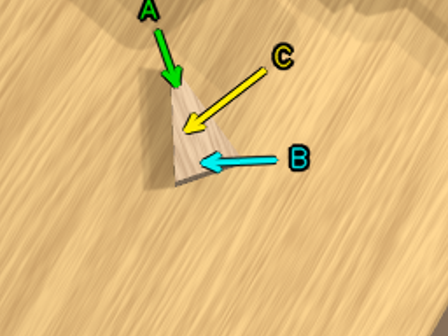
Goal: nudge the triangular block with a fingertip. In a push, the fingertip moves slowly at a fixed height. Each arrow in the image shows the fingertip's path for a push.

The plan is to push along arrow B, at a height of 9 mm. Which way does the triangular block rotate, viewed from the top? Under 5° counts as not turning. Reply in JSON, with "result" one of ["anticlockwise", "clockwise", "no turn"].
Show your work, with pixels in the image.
The push goes from (274, 159) to (204, 163).
In the image, it goes mostly left.
The center of mass is at (195, 137).
The push's line passes below the center of mass.
Pushing left, below the center of mass, turns it clockwise.
Answer: {"result": "clockwise"}
